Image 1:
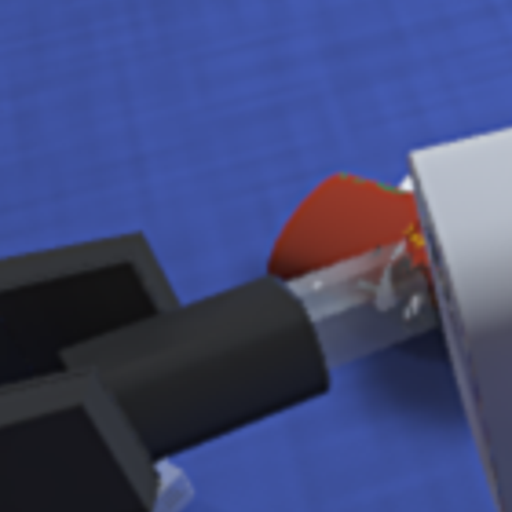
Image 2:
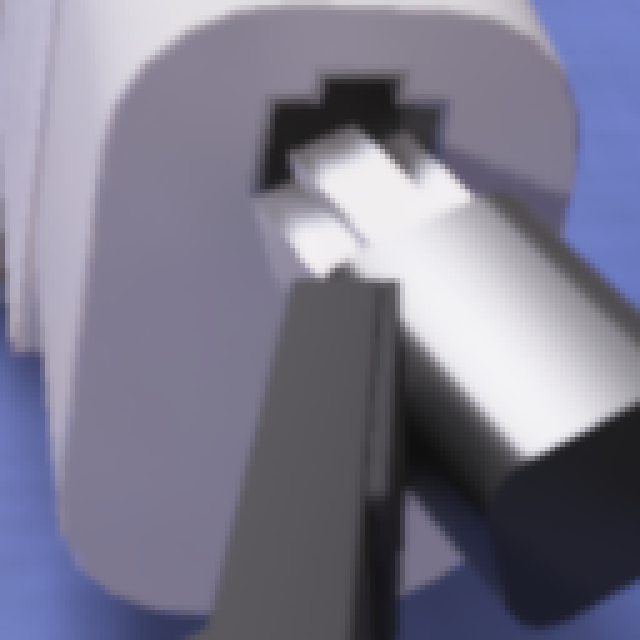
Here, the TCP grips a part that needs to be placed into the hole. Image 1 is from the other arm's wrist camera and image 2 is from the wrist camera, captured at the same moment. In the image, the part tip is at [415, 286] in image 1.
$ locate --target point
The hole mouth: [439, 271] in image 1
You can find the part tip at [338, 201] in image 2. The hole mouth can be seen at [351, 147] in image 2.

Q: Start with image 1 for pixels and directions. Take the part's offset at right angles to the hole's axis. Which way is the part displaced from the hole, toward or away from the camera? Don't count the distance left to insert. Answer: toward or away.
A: away
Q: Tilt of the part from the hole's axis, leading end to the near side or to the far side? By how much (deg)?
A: far side, 13 deg
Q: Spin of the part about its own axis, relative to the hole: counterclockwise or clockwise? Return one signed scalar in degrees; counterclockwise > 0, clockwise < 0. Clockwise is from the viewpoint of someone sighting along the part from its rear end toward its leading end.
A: 20
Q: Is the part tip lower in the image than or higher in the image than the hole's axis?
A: lower
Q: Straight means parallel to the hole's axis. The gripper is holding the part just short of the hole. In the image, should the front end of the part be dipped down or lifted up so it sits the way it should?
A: down
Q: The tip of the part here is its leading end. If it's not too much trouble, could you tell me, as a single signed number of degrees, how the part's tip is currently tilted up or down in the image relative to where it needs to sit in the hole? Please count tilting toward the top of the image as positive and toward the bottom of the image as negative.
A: +7°
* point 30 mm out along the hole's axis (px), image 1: [193, 334]
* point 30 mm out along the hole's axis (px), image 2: [428, 385]
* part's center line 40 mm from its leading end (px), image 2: [612, 494]
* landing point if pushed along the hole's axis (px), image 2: [331, 179]
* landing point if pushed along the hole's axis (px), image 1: [441, 280]
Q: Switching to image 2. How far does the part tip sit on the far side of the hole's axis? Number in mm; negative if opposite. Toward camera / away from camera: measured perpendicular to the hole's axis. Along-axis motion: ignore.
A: 2.0
